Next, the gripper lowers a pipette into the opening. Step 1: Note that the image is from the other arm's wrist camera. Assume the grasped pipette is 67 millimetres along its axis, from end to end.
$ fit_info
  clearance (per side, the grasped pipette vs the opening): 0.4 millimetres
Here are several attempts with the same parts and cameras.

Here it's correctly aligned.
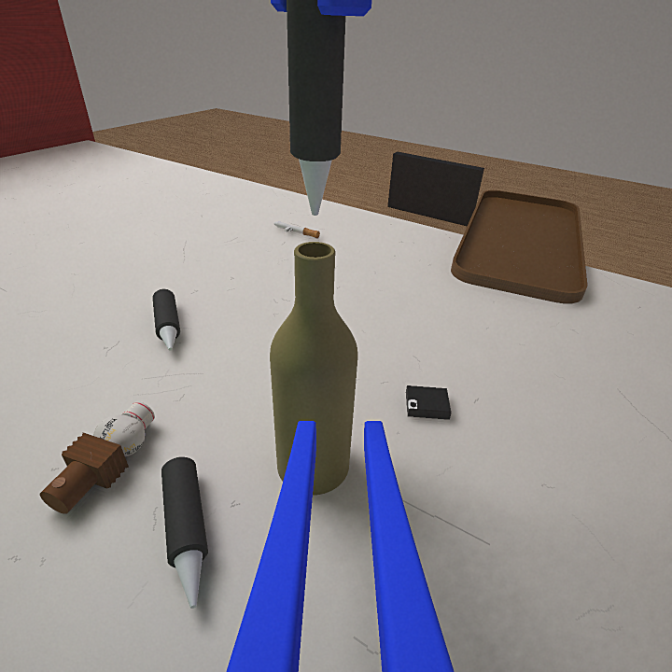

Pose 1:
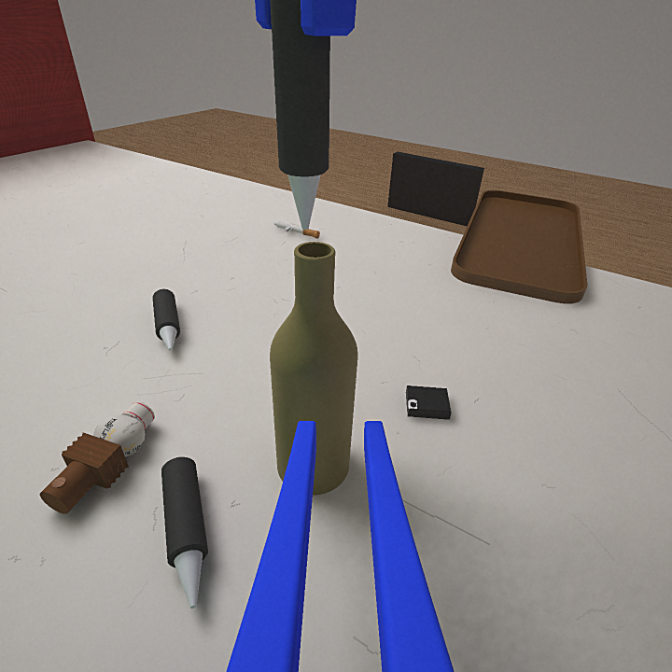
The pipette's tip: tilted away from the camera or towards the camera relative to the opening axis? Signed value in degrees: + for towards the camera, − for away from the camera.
1
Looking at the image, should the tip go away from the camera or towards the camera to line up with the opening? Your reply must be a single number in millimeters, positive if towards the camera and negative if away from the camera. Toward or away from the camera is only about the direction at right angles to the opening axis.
-2

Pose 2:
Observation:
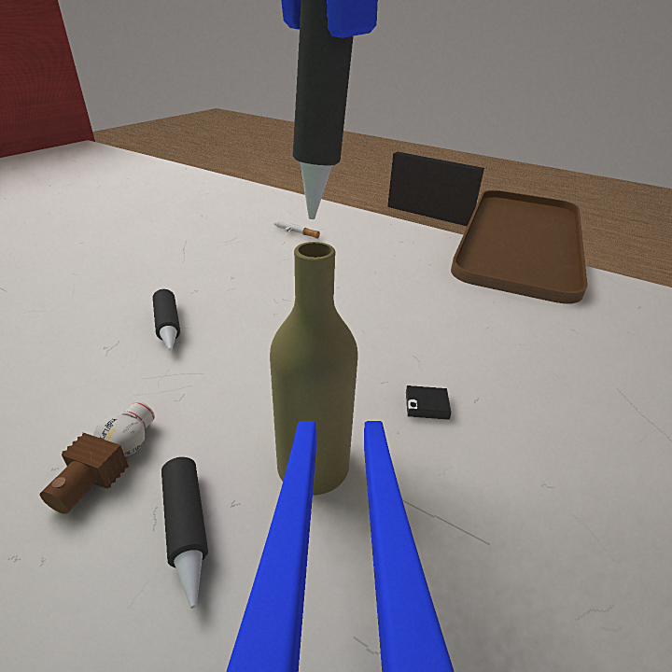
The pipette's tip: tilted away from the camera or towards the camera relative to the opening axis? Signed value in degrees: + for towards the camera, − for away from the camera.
6
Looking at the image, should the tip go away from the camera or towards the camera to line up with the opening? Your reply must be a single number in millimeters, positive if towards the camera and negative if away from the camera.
4
